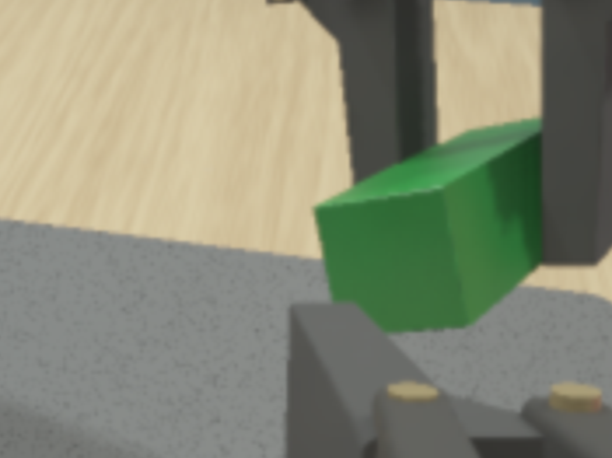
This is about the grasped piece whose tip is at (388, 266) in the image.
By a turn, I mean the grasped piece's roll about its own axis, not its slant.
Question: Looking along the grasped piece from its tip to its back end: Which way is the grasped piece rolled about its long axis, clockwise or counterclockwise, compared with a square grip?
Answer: counterclockwise
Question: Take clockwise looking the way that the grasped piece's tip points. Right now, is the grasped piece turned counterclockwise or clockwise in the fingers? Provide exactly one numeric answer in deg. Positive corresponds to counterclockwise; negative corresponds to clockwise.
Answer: -9
